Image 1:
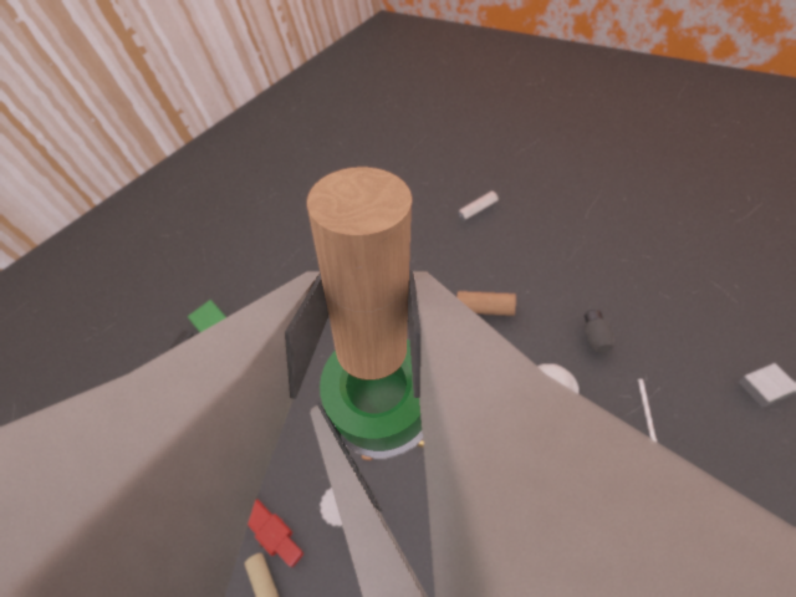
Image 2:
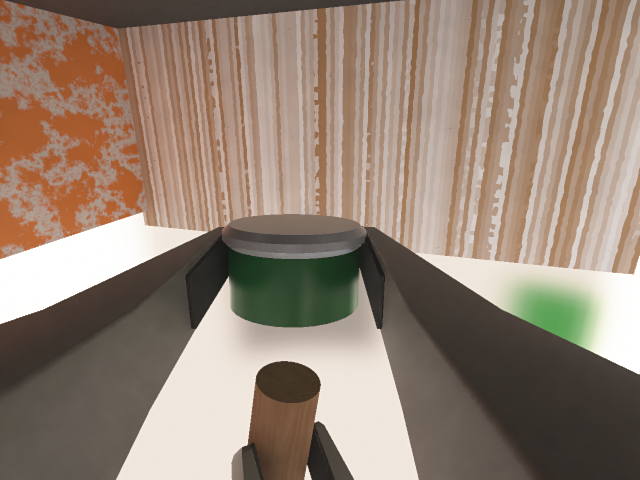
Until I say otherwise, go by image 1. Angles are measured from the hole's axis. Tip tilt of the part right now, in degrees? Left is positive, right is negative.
+6.5°
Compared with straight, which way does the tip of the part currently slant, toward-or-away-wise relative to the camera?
Toward the camera
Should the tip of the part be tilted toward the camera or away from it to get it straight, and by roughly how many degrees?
Away from the camera, 5.1°
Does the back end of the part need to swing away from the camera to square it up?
No
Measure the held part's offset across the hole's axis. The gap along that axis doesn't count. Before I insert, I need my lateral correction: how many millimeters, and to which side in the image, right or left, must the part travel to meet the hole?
2.0 mm, left
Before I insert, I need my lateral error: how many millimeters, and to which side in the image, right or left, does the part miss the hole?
2.0 mm, right
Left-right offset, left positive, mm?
-2.0 mm
